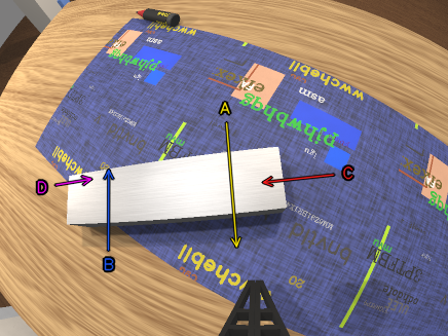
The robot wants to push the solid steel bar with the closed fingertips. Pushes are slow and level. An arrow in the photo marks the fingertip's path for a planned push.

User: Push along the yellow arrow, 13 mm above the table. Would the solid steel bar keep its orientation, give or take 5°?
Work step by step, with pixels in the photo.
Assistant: The push goes from [226, 122] to [236, 246].
In the photo, it goes mostly down.
The center of mass is at [162, 194].
The push's line passes right of the center of mass.
Pushing down, right of the center of mass, turns it clockwise.
Answer: No.
